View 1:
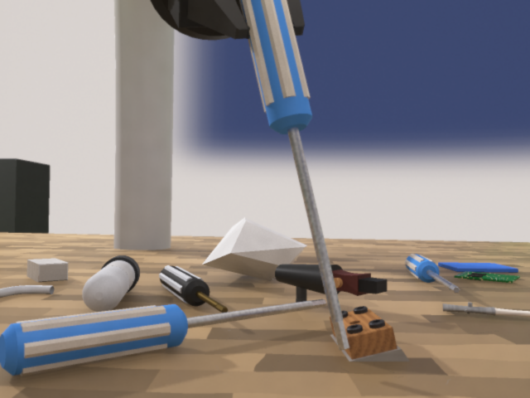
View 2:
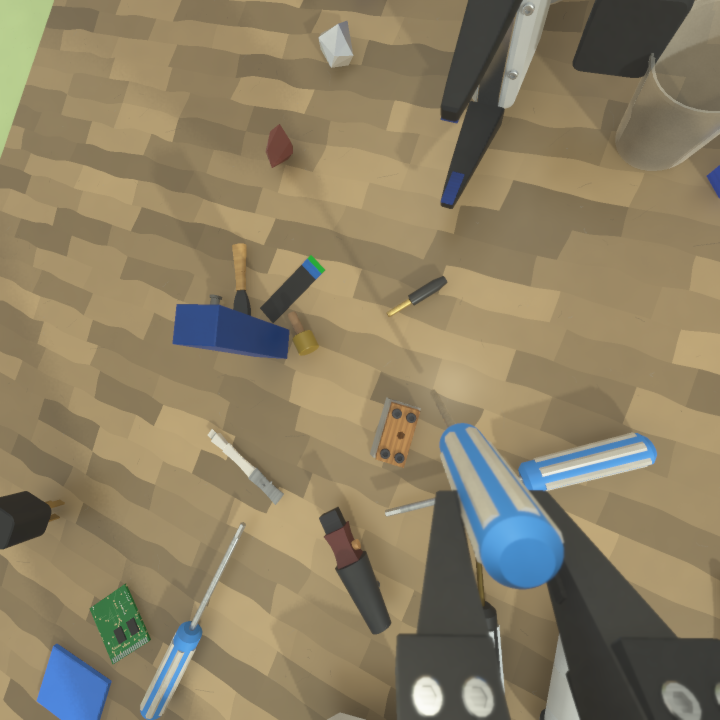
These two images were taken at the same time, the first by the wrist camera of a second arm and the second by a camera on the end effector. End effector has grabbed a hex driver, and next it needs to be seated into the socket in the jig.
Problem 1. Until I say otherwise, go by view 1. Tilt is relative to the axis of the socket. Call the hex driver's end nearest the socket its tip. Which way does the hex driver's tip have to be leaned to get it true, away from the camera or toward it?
Away
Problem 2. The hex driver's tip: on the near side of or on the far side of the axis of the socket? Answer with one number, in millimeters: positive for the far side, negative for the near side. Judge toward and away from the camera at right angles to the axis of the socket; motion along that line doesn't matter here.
-33.3
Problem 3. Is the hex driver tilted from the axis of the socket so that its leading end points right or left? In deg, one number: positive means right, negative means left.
1
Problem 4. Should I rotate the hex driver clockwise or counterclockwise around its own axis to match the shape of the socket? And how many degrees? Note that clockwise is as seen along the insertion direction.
Hard to tell from this view: probably between 10° clockwise and 24° counterclockwise. A closer look or another angle would help.
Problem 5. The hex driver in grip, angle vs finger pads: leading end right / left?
Left
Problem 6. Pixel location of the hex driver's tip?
(344, 349)
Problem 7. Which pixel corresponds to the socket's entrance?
(355, 322)
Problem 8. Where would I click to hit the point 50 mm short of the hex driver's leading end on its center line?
(312, 215)
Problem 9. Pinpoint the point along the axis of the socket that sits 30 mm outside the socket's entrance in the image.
(340, 253)
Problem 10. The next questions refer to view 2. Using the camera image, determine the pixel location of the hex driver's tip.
(433, 392)
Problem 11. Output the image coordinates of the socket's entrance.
(400, 435)
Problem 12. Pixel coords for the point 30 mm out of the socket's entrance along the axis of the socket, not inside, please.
(405, 446)
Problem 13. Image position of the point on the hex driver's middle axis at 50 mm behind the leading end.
(446, 415)
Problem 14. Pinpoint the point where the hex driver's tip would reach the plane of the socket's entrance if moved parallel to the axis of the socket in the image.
(433, 392)
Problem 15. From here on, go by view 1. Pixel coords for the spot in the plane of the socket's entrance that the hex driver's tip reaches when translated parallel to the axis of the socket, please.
(344, 350)
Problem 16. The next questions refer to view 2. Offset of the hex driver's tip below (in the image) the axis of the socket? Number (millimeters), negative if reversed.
-27.1
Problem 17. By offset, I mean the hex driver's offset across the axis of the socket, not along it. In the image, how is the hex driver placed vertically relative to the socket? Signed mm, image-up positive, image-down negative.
+27.1 mm
